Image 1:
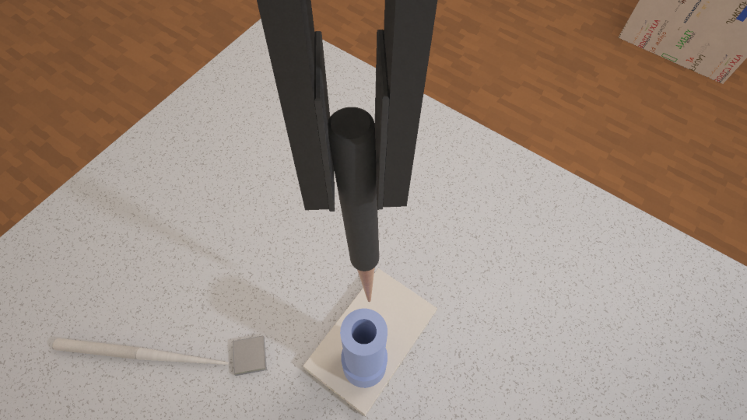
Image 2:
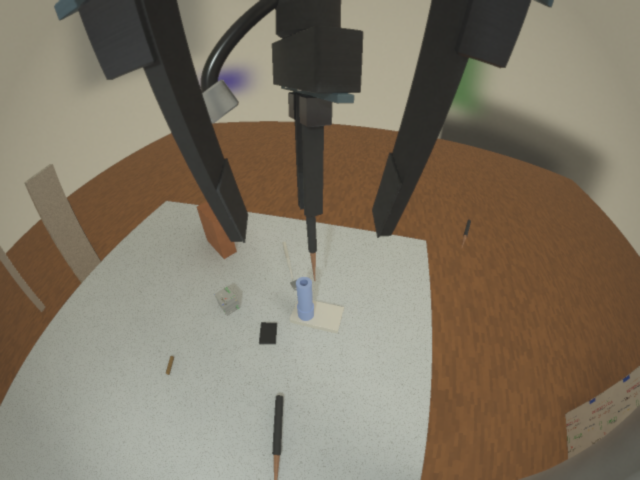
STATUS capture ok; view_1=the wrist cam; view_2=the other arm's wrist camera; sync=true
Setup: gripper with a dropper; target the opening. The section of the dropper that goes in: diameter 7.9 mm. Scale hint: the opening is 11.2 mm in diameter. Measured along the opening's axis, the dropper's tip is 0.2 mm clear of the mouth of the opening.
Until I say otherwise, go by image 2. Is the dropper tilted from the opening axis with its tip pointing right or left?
Right
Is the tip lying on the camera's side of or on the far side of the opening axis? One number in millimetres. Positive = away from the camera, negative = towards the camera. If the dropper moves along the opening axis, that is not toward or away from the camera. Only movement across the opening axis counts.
2
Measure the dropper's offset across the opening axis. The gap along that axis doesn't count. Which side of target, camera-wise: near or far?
Far.
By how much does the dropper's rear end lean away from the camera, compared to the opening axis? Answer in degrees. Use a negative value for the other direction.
2
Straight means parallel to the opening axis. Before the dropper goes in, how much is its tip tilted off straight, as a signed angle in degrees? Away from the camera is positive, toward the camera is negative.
-2°
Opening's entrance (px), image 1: [363, 331]
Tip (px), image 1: [369, 300]
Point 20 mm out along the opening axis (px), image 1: [363, 318]
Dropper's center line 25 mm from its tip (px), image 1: [367, 282]
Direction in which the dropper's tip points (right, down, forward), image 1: [0.02, 0.45, 0.89]
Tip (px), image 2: [314, 281]
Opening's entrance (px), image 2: [303, 282]
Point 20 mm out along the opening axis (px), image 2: [303, 272]
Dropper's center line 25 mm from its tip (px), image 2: [313, 267]
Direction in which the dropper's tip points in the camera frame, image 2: [0.03, 0.79, 0.62]
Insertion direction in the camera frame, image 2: [-0.01, 0.77, 0.64]
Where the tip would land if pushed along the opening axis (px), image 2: [314, 281]
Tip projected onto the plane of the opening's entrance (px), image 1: [369, 300]
